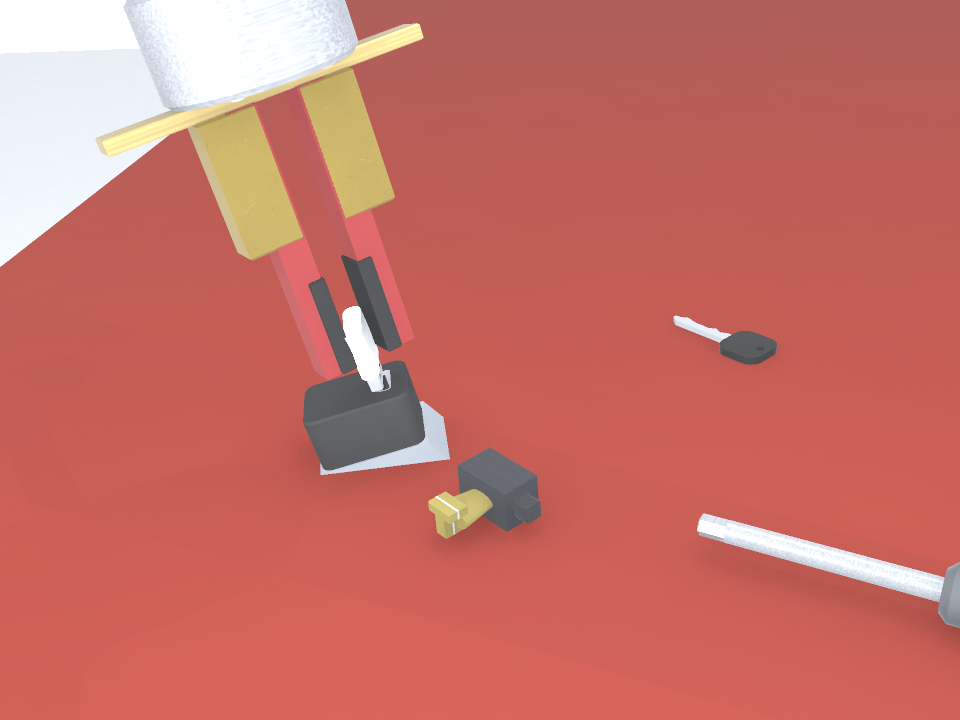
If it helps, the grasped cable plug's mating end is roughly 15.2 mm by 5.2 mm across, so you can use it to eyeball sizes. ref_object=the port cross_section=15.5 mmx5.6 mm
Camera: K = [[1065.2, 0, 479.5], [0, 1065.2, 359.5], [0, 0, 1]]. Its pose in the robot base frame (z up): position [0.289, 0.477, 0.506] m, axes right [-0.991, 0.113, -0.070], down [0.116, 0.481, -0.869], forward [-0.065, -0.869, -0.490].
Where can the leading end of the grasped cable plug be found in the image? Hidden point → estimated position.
(376, 379)

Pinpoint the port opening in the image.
(383, 380)

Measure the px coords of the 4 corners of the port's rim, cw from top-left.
(376, 373), (388, 369), (390, 388), (377, 392)

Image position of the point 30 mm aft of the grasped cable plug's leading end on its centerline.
(353, 326)

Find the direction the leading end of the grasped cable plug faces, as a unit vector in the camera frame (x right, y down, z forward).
[0.25, 0.72, 0.65]

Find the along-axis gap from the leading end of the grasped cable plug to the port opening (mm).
2.1 mm

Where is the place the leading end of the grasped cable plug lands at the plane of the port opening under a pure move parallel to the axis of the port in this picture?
(378, 383)

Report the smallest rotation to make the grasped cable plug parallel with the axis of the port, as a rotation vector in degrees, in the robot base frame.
[11, 0, -2]

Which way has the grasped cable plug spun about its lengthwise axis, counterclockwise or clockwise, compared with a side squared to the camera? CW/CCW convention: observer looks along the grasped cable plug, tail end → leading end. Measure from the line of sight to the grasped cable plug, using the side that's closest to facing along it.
Clockwise

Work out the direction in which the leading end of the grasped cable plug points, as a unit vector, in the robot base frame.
[-0.20, -0.19, -0.96]

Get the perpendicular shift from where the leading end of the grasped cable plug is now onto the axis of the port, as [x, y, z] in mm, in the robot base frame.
[-2.0, -0.8, 0.4]

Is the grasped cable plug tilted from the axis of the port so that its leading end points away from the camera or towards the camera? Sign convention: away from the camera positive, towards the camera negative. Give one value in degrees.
+11

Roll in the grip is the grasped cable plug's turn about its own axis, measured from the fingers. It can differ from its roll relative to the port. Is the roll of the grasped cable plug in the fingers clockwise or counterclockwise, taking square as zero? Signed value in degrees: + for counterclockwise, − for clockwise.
-27
